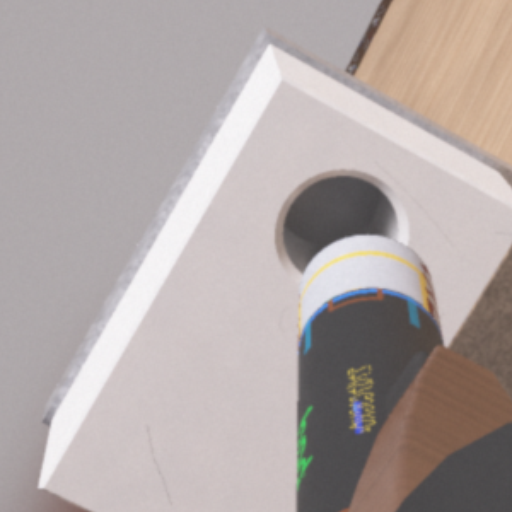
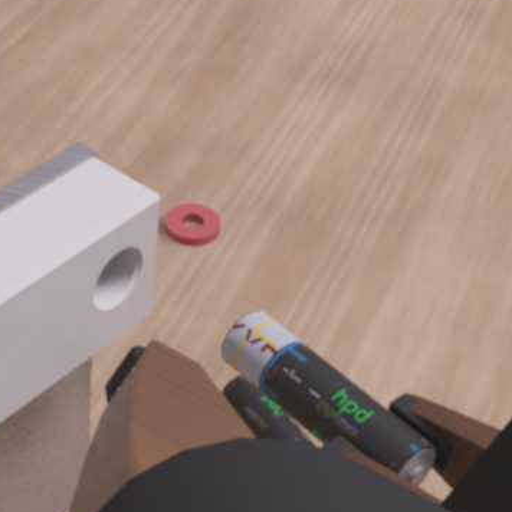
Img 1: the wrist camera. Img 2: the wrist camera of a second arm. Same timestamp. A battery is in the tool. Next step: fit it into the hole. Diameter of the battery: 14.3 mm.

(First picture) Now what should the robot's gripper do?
Swing the battery's back end 6.7 degrees right and 5.3 degrees to the near side, pivoting on its tip. Move the battery 4.5 mm to the far side. Then guide it straight in.
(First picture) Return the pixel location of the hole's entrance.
[342, 234]
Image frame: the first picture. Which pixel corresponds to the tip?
[366, 294]
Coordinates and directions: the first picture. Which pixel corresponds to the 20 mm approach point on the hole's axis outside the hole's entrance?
[359, 284]
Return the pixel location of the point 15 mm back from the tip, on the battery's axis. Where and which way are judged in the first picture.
[372, 364]
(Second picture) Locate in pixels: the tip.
[243, 336]
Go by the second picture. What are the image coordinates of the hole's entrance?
[118, 278]
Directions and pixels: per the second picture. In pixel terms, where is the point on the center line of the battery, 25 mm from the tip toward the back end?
[323, 401]
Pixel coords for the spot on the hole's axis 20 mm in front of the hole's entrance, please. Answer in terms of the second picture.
[180, 319]
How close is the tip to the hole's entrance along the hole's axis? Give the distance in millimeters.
35.7 mm
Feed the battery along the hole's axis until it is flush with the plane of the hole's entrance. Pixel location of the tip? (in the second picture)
[127, 262]
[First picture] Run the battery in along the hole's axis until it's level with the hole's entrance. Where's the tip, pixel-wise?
[332, 202]
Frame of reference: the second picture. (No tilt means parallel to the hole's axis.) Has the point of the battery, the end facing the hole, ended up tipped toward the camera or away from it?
Away from it
